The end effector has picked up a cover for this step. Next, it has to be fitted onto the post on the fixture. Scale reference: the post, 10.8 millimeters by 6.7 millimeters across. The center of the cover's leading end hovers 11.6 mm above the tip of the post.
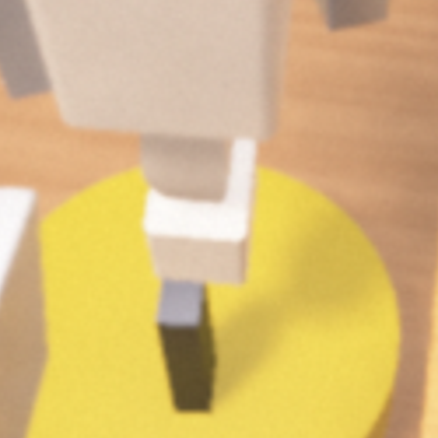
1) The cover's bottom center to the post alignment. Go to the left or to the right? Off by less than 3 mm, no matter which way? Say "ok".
left
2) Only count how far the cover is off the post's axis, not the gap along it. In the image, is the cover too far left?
No
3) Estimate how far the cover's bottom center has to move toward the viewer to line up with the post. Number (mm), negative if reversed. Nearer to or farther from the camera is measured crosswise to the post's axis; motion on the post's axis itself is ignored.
3.8
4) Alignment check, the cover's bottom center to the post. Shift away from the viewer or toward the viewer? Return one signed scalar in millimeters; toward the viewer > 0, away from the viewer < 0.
3.8
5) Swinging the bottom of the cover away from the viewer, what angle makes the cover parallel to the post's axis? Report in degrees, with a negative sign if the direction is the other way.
-9
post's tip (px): [180, 294]
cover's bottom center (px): [207, 228]
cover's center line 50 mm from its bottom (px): [186, 44]
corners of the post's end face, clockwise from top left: [164, 264], [204, 266], [197, 324], [155, 322]
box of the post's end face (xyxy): [155, 264, 204, 324]
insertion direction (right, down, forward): [0.04, 0.61, 0.79]
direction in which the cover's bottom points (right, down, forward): [0.02, 0.49, 0.87]
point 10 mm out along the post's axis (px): [174, 260]
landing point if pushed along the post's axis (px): [212, 268]
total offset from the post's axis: 6.7 mm
